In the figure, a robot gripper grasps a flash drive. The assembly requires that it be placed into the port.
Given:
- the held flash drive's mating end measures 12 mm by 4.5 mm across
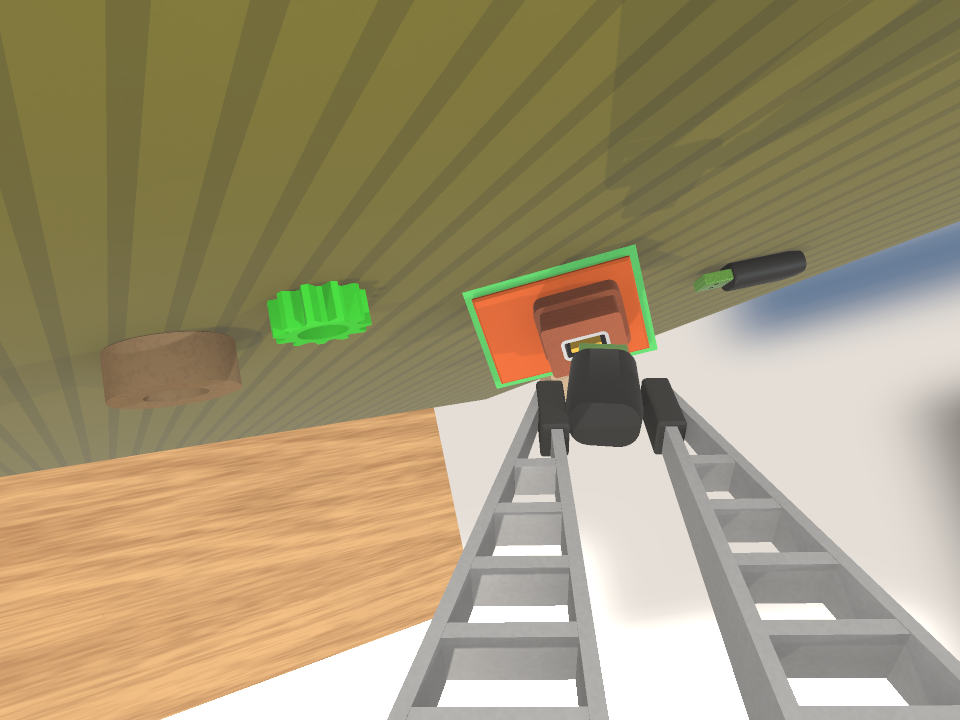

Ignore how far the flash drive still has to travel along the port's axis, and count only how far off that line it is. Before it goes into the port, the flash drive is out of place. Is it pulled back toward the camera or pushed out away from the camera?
Pulled back
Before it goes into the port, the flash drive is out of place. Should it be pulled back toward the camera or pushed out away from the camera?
Pushed out
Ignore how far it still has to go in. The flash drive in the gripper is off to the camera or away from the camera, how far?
To the camera, 13 mm.
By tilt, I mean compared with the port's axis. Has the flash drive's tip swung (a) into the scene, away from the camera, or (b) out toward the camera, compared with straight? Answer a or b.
a
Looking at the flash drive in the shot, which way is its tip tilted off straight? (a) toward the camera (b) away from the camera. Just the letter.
b
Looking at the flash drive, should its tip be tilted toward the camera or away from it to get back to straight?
toward
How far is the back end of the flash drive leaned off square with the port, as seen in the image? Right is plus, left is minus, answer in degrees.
-4.2°
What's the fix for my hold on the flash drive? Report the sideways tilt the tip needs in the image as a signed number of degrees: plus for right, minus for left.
-4.2°
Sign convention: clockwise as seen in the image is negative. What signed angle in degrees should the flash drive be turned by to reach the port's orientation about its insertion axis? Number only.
15.7
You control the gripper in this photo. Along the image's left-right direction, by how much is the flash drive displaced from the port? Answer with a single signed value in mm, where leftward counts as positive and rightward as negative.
-4 mm
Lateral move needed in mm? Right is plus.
-4 mm
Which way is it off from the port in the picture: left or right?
Right
